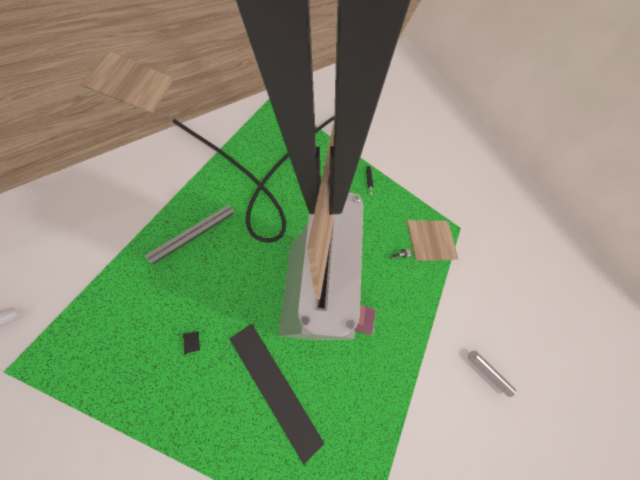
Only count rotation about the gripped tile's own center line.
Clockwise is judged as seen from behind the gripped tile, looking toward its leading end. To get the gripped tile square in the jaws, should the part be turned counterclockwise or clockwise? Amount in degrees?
10 degrees counterclockwise
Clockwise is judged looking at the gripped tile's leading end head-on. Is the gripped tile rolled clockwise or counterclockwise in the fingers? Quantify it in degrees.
10 degrees counterclockwise
